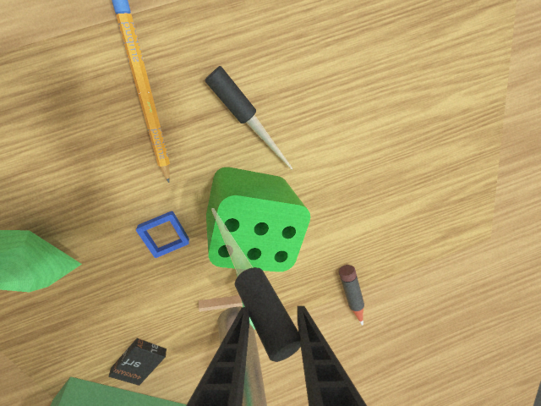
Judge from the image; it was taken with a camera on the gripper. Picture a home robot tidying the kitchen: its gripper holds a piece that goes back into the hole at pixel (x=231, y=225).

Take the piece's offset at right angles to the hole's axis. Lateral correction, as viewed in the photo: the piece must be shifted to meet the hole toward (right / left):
Right

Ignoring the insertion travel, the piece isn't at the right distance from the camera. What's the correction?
Move it farther from the camera.

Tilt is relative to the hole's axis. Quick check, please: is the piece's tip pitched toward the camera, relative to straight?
Yes

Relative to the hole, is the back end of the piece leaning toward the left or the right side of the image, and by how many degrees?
Toward the right side, 13 degrees
